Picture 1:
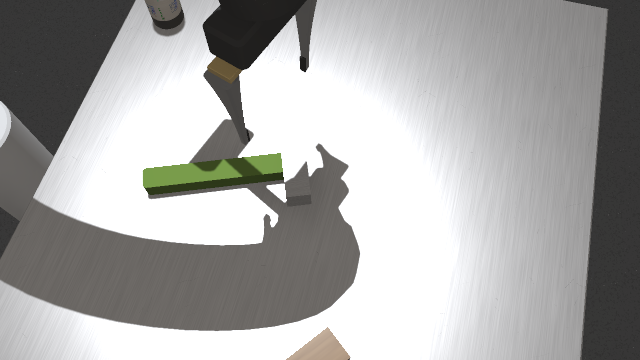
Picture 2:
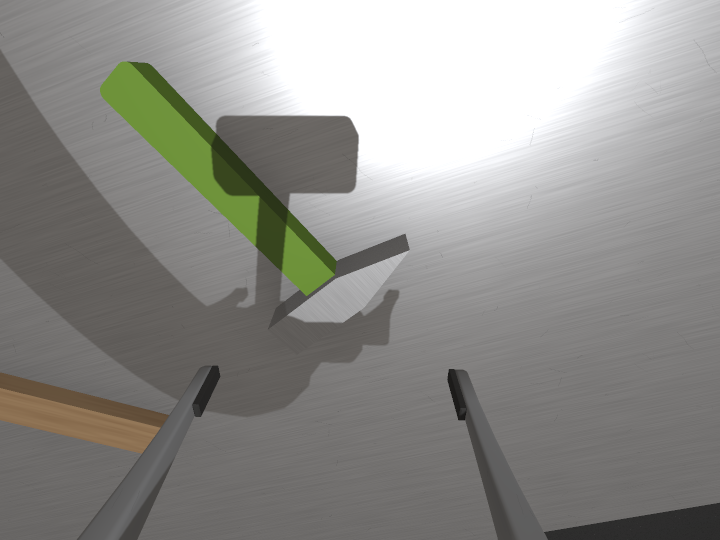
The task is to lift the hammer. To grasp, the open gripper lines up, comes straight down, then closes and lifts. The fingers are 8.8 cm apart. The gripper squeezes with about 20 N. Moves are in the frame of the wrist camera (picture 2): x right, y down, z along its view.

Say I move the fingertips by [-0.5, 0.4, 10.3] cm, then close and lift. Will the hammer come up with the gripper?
No

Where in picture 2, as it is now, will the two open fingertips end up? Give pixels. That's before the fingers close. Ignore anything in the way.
[269, 335] and [404, 337]

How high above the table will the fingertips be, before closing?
1.5 cm

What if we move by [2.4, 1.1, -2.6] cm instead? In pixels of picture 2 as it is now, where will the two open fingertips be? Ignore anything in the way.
[265, 426] and [540, 430]

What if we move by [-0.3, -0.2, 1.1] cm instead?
[221, 359] and [433, 362]

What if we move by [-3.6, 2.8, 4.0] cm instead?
[175, 407] and [355, 410]

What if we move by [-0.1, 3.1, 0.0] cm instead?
[216, 452] and [444, 455]

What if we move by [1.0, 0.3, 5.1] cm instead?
[274, 350] and [444, 352]

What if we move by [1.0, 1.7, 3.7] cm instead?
[267, 387] and [450, 389]

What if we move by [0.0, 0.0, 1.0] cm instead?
[228, 364] and [442, 367]

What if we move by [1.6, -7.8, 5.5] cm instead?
[288, 196] and [454, 198]
